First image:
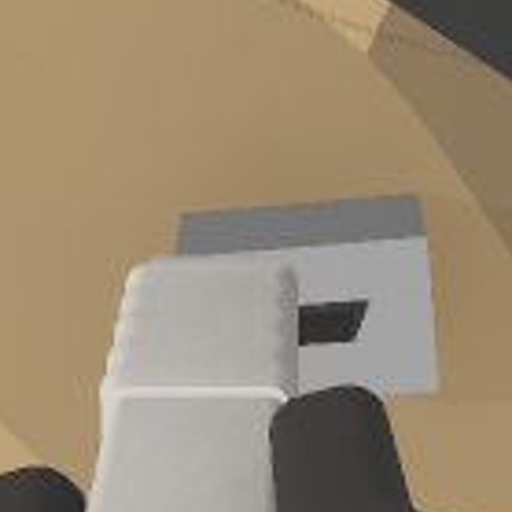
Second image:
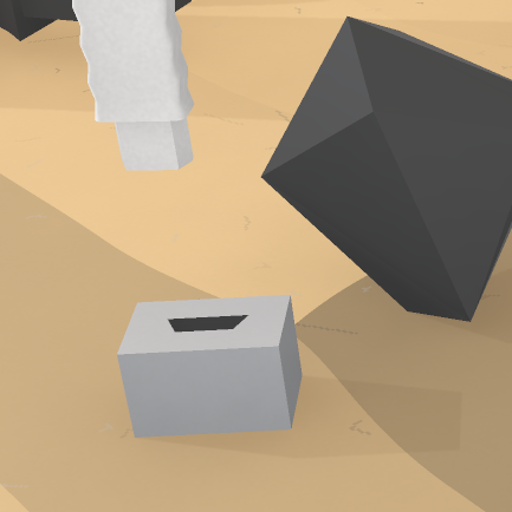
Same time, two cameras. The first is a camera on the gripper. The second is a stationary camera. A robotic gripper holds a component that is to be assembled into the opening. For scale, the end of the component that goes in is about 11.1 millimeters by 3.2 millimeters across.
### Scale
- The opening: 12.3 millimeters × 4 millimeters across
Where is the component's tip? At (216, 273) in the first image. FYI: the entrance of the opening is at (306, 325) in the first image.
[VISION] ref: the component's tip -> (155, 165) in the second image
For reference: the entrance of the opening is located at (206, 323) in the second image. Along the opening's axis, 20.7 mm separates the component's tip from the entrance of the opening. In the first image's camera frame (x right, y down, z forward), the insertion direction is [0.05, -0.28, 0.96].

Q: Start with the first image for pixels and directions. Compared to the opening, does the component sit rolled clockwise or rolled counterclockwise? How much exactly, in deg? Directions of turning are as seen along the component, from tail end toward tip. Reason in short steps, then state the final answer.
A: Across its tip, its midline runs from (156, 274) to (277, 272)
Matched to the opening, that would run from (156, 278) to (277, 268)
So it's rolled about 5° clockwise
So: Clockwise, 5°

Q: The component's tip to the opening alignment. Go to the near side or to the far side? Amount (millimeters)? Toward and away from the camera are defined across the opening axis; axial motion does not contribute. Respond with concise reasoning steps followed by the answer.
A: The first image: tip at (216, 273), opening at (306, 325)
The second image: tip at (155, 165), opening at (206, 323)
Let g be the gap along the axis, d the offset away from the first image's camera, and s the offset to the right in the first image
s ≈ -8.2 mm
In the first image it looks -4.3 mm out along the axis: 0.34 g + 0.94 d + 0.06 s = -4.3
In the second image it looks 24.7 mm out along the axis: 0.87 g - 0.45 d - 0.18 s = 24.7
Solving: g = 20.7 mm, d = -11.5 mm
So: Far side, 11.5 mm

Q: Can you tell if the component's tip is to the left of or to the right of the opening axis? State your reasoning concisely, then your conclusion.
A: Tip at (216, 273), opening at (306, 325)
Gap along the axis ≈ 20.7 mm
Pushed straight in, it lands at (224, 203)
Its miss has a component of 87.6 px left
Scale that way ≈ 10.73 px/mm
Offset = 87.6 / 10.73 = 8.2 mm
So: Left
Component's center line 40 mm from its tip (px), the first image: (193, 465)
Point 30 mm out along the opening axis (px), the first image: (308, 450)
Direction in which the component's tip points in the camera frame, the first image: [0.05, -0.28, 0.96]
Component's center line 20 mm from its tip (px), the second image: (131, 40)
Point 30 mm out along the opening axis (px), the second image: (173, 141)
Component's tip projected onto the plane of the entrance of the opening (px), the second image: (177, 285)

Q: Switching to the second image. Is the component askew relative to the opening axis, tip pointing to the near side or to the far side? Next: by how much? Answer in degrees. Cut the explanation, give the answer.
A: 0°
